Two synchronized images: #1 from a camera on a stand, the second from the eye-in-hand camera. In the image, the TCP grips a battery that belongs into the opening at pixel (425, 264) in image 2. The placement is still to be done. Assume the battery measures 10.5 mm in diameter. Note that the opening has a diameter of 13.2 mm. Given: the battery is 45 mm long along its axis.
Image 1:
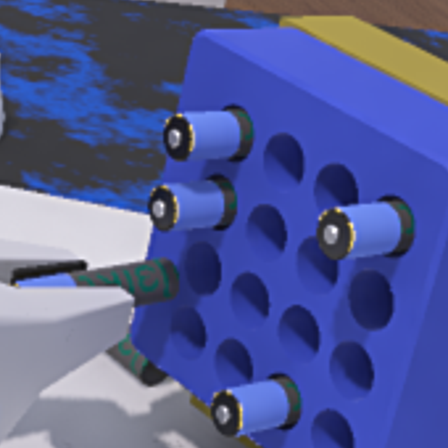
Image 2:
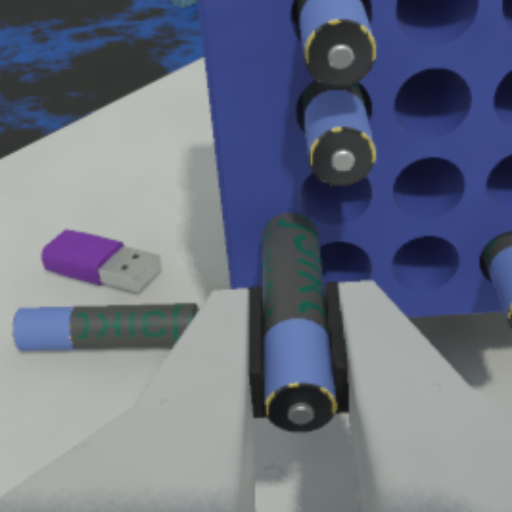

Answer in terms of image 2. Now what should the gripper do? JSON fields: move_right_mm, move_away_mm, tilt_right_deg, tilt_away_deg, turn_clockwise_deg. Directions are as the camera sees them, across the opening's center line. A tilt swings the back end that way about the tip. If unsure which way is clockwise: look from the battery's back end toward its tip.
{"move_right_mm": 24.3, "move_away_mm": 13.8, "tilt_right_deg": 0, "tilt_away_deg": -2, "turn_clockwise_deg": 0}
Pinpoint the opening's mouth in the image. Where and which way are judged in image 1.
[233, 366]
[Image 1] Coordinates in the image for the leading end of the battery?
[166, 278]
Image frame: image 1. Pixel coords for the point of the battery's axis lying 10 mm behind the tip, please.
[134, 284]
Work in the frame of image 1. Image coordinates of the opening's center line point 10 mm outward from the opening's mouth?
[201, 372]
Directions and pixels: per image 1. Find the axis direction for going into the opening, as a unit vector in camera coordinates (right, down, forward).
[0.75, -0.12, 0.65]
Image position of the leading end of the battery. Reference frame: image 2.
[289, 234]
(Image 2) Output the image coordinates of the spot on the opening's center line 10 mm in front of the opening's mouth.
[434, 295]
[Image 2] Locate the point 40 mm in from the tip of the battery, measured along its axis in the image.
[299, 390]
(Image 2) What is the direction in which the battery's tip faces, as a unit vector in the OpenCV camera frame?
[-0.01, -0.59, 0.81]
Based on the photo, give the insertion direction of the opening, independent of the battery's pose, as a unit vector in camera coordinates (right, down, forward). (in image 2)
[-0.01, -0.57, 0.82]
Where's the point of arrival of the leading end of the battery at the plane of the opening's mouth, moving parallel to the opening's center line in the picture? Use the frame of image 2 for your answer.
[289, 228]
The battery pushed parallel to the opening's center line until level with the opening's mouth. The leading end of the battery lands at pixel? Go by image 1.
[173, 277]
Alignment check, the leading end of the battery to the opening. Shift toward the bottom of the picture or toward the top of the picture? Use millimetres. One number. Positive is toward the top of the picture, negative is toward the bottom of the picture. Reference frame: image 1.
-22.8
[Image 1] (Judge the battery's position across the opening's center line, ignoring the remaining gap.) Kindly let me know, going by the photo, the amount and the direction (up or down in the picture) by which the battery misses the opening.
Up, 22.8 mm
